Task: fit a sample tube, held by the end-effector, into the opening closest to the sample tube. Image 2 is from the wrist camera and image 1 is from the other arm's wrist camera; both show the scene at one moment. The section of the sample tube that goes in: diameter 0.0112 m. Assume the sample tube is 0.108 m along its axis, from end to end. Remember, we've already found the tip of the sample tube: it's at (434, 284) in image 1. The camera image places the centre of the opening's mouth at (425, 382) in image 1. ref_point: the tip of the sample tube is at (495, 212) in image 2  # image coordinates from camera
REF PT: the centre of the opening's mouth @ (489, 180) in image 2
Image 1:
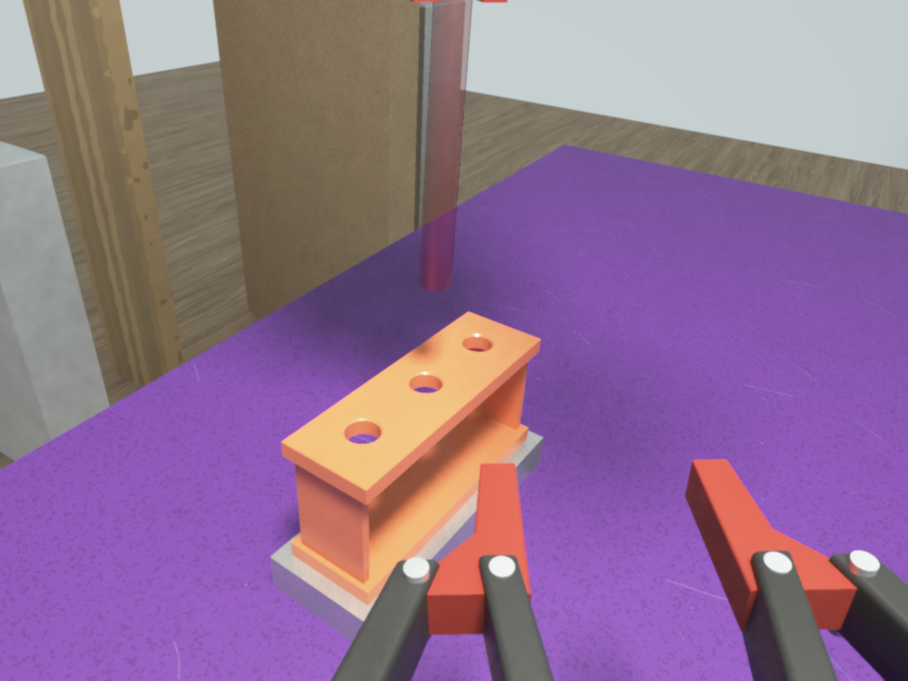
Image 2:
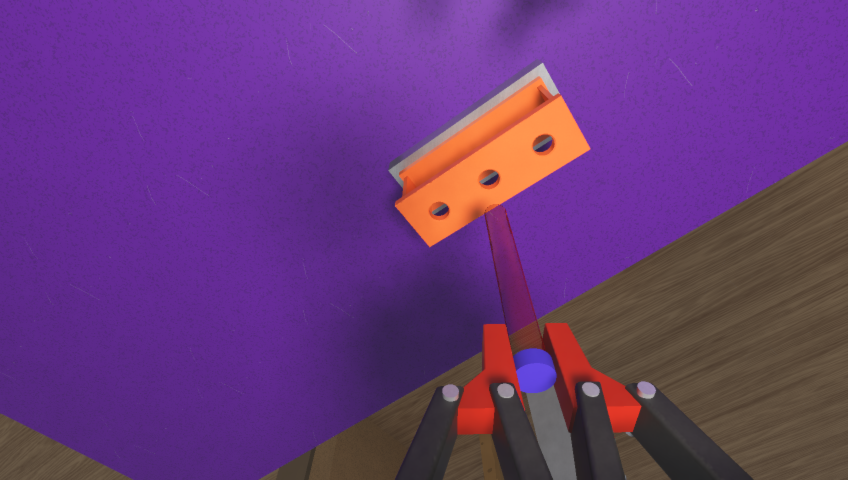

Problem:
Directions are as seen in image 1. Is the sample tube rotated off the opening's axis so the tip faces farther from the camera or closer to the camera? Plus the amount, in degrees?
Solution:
closer, 1°

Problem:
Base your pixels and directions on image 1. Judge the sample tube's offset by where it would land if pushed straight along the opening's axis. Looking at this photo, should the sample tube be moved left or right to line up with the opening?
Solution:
It should be moved left.

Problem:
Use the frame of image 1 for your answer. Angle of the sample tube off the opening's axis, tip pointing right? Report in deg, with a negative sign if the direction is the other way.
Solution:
-1

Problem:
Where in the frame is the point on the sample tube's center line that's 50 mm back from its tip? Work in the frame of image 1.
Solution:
(443, 140)

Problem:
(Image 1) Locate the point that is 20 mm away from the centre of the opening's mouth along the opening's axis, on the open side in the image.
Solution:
(427, 337)

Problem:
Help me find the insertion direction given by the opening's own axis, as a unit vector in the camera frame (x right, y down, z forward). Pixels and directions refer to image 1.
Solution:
[-0.05, 0.85, 0.52]

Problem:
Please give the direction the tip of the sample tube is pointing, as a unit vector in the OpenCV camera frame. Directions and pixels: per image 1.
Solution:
[-0.06, 0.86, 0.50]

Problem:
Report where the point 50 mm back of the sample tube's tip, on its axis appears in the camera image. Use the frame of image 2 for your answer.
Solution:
(508, 269)

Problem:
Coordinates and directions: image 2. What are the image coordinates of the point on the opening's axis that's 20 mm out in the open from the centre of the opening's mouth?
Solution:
(493, 194)

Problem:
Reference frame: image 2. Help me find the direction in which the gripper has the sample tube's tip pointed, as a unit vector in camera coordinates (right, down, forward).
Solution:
[0.02, -0.52, 0.85]

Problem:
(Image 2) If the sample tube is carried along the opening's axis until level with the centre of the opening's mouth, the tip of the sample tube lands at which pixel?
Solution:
(485, 181)

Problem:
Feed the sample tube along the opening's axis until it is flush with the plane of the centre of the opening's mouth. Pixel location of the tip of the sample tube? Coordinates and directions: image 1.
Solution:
(430, 380)
